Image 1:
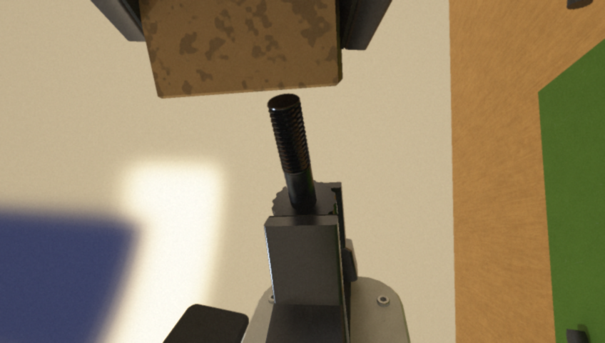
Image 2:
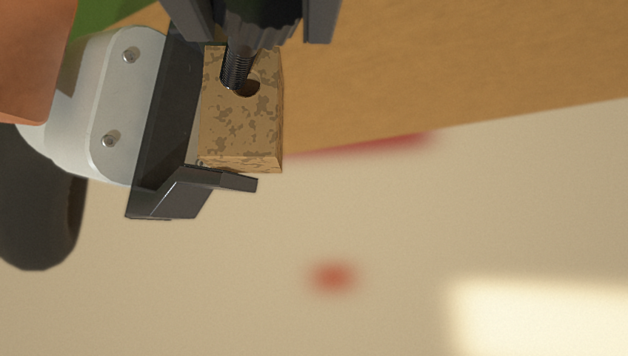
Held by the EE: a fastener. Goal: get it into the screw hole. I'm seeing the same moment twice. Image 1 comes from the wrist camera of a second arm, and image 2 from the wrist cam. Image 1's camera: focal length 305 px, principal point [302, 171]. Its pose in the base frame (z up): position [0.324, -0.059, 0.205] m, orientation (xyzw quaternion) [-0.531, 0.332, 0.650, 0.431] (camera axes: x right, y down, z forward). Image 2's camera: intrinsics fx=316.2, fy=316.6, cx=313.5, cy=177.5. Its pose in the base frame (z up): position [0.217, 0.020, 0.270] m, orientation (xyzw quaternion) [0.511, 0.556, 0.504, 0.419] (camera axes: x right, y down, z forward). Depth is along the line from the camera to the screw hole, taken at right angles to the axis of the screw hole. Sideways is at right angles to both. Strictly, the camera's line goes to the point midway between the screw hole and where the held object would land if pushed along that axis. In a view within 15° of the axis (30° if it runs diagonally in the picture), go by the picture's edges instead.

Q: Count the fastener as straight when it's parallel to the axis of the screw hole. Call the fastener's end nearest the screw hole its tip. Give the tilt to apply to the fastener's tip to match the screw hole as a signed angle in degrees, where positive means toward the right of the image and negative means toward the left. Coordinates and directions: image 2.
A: +19°
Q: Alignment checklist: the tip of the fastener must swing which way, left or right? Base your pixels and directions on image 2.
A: right
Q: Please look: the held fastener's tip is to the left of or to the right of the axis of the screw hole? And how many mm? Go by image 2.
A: left, 3.3 mm
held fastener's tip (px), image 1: [283, 100]
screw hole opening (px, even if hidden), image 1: [285, 86]
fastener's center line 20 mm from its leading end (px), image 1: [297, 168]
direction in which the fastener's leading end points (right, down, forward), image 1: [-0.15, -0.77, -0.62]
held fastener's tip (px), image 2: [232, 78]
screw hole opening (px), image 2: [246, 82]
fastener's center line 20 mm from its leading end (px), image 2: [244, 41]
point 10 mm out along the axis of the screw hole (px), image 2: [239, 66]
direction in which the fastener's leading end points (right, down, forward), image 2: [-0.38, 0.18, 0.91]
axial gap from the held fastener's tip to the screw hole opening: 2.8 mm
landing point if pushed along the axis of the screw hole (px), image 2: [234, 82]
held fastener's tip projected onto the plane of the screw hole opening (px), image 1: [282, 87]
